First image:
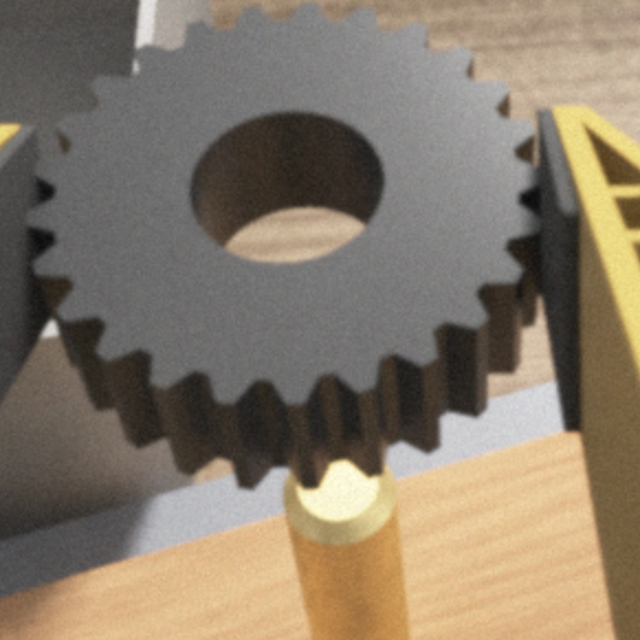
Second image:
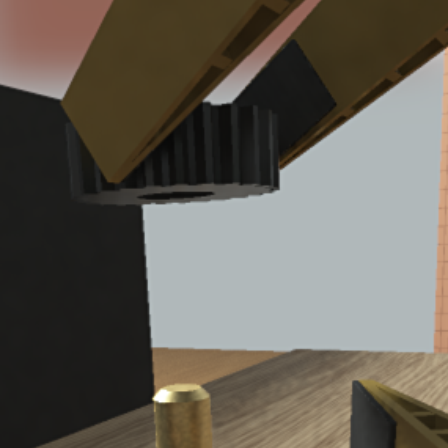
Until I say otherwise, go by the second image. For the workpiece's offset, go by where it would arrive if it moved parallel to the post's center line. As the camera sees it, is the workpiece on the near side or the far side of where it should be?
the near side
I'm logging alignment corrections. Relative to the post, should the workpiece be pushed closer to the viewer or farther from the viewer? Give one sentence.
It should be pushed farther from the viewer.
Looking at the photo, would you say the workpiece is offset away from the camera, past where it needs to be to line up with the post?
No
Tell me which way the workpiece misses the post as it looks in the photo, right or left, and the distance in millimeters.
Right, 1.2 millimeters
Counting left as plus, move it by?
1.2 mm
